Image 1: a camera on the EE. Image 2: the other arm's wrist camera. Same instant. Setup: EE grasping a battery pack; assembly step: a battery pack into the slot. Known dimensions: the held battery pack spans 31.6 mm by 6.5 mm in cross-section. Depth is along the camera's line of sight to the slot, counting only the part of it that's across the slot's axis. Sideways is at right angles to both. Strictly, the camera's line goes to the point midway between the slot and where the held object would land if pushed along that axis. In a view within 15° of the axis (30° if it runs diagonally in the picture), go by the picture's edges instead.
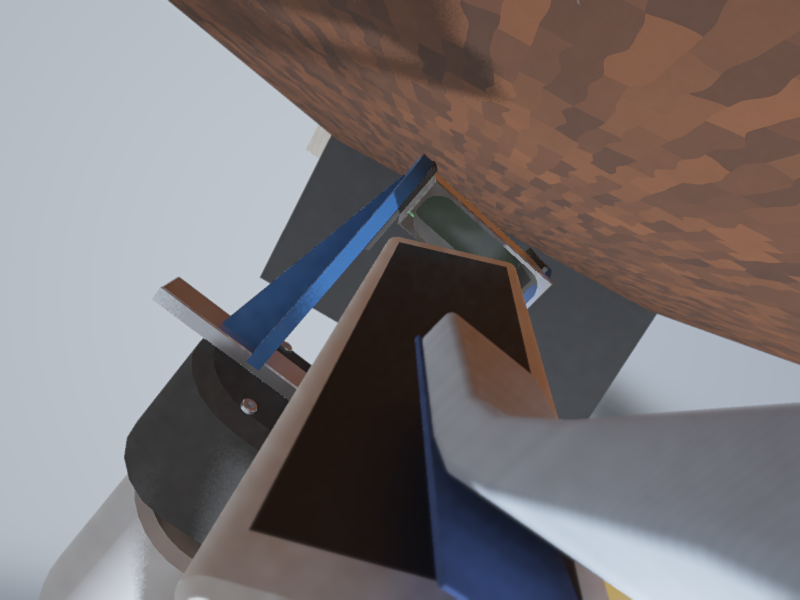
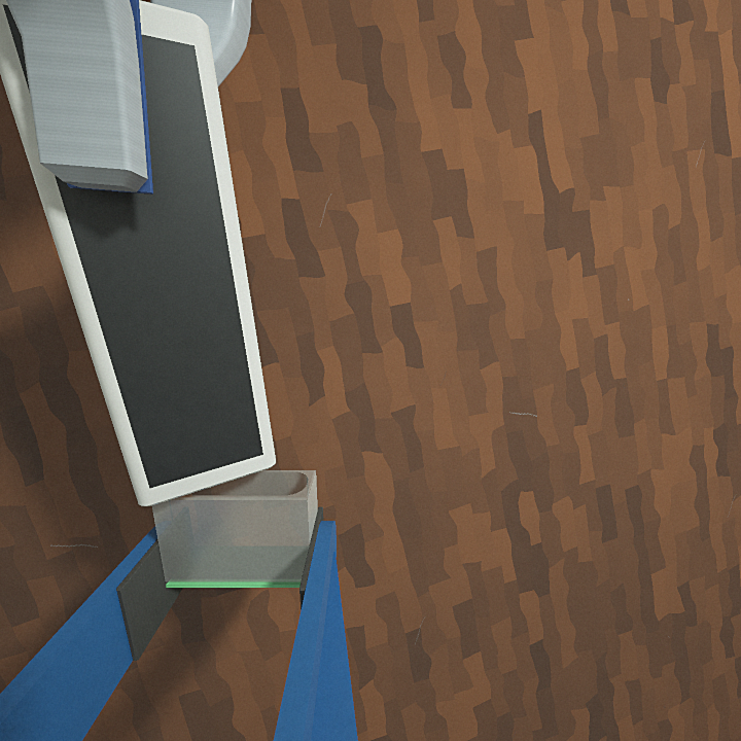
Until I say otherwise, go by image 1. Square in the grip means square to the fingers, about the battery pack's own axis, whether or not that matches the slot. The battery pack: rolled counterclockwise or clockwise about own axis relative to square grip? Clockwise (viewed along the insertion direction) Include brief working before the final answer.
Across its leading end, its midline runs from (389, 247) to (511, 275)
Square in the fingers, that would run from (403, 220) to (495, 301)
So it's rolled about 29° counterclockwise
Final answer: counterclockwise
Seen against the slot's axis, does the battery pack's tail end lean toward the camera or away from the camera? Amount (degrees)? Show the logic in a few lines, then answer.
Leading end at (450, 261)
50 mm back along its center line: (437, 360)
If it were straight, that would be at (468, 351)
The difference has a component of 0.9 px away from the camera
At about 6.27 px/mm, that's 0.9 / 6.27 = 0.1 mm
Its tail end leans asin(0.1 / 50) = 0° that way
Final answer: 0°
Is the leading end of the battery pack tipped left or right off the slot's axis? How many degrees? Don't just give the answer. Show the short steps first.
Leading end at (450, 261)
50 mm back along its center line: (437, 360)
If it were straight, that would be at (468, 351)
The difference has a component of 32.4 px left
At about 6.87 px/mm, that's 32.4 / 6.87 = 4.7 mm
Its tail end leans asin(4.7 / 50) = 5° that way, so its leading end points right
Final answer: right, 5°
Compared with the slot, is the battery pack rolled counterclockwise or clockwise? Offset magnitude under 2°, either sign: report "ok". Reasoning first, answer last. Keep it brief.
Across its leading end, its midline runs from (389, 247) to (511, 275)
Matched to the slot, that would run from (403, 220) to (495, 301)
So it's rolled about 29° counterclockwise
Final answer: counterclockwise
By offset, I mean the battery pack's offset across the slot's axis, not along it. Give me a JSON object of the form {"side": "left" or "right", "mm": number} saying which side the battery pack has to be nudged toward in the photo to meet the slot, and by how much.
{"side": "right", "mm": 6.5}
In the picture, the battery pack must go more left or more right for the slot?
More right
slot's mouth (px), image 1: (476, 254)
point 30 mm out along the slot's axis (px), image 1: (492, 293)
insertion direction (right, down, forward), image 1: [0.05, -0.32, 0.95]
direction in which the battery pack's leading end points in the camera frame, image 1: [0.14, -0.35, 0.93]
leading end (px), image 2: (213, 480)
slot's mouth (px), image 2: (239, 482)
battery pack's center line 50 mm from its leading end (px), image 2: (165, 275)
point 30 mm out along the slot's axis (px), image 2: (228, 375)
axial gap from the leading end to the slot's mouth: 3.7 mm
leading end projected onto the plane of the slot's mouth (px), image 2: (214, 493)
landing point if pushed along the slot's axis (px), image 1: (449, 257)
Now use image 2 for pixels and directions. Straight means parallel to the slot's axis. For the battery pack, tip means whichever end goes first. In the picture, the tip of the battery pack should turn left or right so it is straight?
left
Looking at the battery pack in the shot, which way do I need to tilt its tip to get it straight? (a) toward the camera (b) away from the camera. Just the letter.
a
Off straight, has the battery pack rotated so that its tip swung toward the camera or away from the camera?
Away from the camera
